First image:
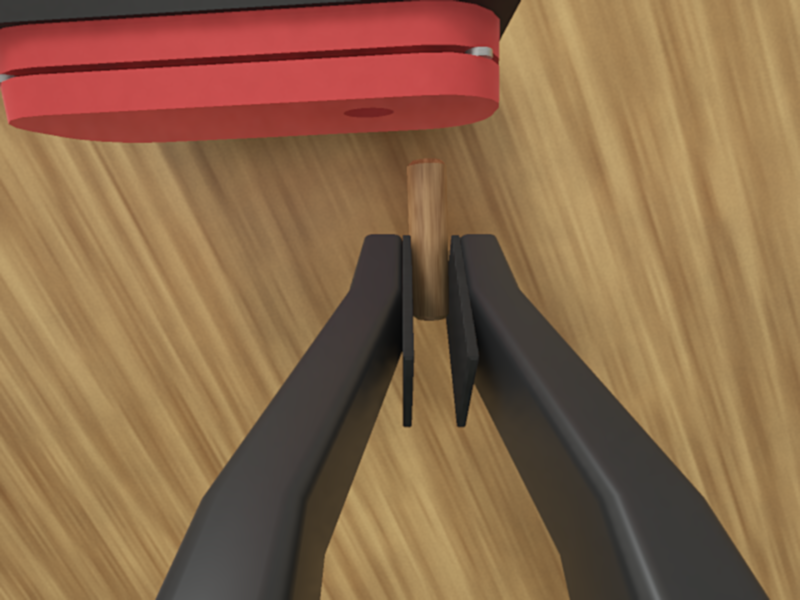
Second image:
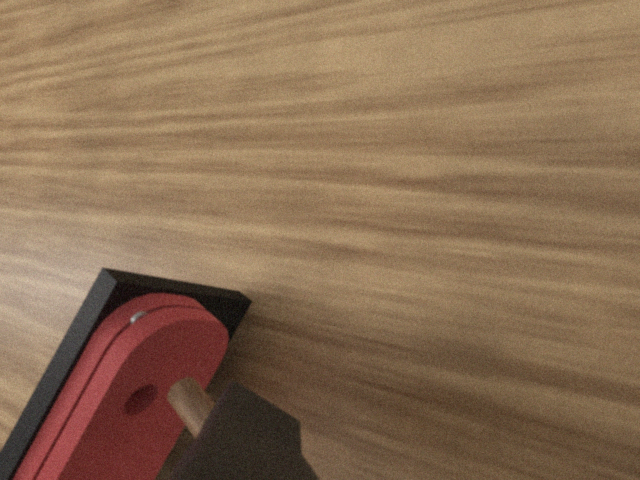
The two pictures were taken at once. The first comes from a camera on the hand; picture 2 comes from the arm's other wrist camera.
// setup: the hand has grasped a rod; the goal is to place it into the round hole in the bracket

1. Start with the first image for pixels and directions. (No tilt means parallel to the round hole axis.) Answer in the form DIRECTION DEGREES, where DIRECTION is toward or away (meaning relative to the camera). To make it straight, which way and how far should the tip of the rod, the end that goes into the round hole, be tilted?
toward 5
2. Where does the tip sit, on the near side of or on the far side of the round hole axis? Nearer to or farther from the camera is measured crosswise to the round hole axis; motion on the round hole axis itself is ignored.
near side
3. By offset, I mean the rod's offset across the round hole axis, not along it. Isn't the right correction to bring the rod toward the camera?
No
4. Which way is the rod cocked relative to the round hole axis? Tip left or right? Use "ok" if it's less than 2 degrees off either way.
ok
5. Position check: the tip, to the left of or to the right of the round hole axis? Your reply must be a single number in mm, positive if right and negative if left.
11.7
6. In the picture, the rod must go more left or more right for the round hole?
More left
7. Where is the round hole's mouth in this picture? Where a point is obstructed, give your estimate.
[368, 112]
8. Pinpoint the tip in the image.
[426, 161]
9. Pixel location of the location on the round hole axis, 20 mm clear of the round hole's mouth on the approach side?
[374, 210]
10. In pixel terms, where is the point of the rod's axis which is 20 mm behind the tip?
[429, 256]
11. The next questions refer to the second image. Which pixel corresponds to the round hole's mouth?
[141, 399]
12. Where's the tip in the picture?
[179, 387]
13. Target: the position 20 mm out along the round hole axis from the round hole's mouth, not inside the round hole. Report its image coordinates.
[180, 448]
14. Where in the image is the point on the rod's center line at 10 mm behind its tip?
[198, 411]
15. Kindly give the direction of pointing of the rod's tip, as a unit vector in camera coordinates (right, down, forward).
[-0.70, -0.42, 0.57]
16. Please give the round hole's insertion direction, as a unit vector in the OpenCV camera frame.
[-0.75, -0.44, 0.50]
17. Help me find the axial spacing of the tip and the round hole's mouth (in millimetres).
10.2 mm
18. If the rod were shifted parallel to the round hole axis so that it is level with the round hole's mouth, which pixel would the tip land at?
[159, 365]
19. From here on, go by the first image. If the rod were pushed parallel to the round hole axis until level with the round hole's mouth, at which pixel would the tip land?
[425, 109]
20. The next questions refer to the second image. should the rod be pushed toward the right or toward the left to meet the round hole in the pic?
toward the left
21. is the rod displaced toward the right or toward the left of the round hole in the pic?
toward the right
